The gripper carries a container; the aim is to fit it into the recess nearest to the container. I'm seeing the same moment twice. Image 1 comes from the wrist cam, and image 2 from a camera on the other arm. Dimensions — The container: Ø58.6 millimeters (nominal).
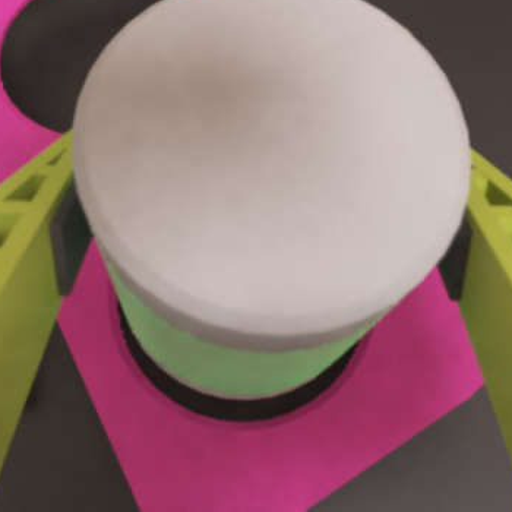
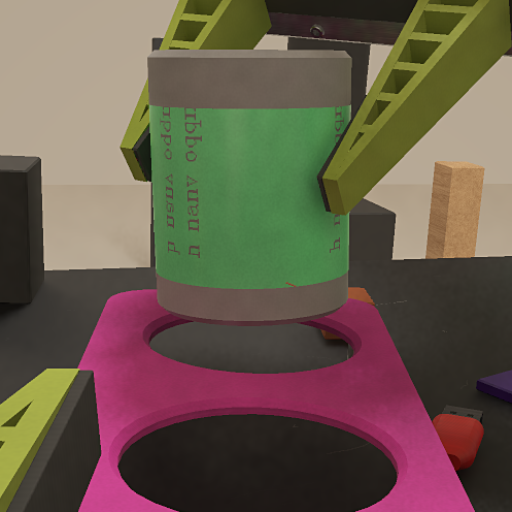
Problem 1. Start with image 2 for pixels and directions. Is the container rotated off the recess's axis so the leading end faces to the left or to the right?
right
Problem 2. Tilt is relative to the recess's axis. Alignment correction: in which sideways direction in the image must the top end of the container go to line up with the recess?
Right
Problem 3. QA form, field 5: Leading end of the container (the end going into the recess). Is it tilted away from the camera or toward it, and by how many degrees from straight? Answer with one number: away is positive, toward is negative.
-2°
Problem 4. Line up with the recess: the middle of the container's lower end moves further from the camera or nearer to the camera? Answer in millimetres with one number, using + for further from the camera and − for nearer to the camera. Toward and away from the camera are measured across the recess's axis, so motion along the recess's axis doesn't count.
+0.2
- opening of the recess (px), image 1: x=242, y=283
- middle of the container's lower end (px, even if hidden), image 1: x=243, y=269
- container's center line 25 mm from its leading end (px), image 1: x=250, y=235
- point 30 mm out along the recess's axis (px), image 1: x=242, y=245
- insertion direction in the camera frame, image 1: [0.00, 0.49, 0.87]
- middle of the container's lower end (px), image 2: x=253, y=303
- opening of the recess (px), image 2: x=252, y=335
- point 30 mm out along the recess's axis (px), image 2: x=256, y=241
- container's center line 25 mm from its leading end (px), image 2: x=252, y=222
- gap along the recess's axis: 10.7 mm
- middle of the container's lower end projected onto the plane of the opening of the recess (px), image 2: x=251, y=336
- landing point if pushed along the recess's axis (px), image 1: x=243, y=281
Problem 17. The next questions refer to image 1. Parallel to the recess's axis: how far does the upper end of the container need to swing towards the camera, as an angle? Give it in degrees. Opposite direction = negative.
-1
